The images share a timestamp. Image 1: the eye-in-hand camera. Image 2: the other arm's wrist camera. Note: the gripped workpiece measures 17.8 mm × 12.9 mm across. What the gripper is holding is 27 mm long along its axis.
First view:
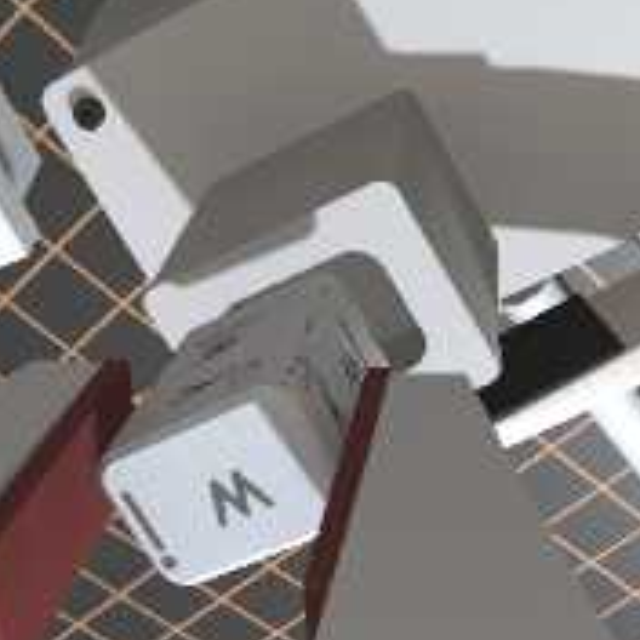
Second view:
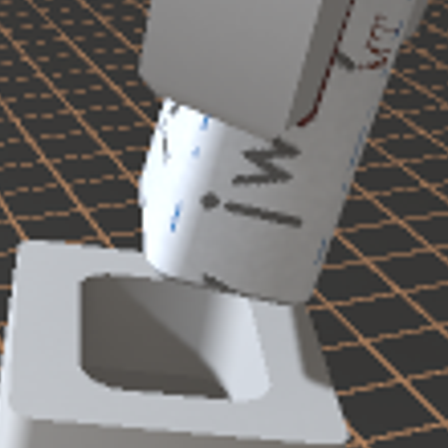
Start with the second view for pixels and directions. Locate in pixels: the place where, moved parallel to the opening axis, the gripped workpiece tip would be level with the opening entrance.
x=203, y=330
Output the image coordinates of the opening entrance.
x=170, y=333
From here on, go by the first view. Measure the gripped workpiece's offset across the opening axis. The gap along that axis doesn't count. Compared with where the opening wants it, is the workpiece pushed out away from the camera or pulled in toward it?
Pulled in
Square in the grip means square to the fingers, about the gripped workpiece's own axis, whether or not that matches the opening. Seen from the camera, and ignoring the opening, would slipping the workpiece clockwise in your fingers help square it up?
Yes
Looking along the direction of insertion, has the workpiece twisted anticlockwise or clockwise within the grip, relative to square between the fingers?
anticlockwise
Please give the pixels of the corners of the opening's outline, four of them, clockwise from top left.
x=202, y=317, x=368, y=240, x=438, y=357, x=275, y=427
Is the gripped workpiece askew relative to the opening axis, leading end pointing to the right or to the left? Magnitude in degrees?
Right, 3°
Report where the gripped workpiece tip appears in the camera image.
x=284, y=357
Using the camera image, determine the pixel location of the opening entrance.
x=319, y=338
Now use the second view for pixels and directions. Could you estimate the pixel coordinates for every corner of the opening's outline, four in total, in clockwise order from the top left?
x=78, y=269, x=246, y=288, x=275, y=404, x=80, y=386
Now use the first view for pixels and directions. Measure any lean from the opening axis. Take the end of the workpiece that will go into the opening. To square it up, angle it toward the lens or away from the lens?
Toward the lens
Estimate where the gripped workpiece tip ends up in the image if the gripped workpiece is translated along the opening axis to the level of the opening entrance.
x=296, y=320
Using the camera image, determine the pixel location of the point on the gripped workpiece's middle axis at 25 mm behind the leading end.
x=227, y=482
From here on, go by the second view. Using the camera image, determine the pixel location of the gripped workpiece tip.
x=219, y=244
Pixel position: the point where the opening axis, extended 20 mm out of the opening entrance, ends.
x=214, y=95
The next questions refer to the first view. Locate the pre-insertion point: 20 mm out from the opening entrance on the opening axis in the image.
x=290, y=446
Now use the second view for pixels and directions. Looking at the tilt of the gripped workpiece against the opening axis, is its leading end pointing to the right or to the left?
Left
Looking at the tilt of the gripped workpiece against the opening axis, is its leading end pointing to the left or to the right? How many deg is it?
Left, 6°
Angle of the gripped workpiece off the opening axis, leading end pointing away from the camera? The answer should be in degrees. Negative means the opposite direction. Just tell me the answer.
1
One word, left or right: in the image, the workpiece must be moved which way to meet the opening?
left
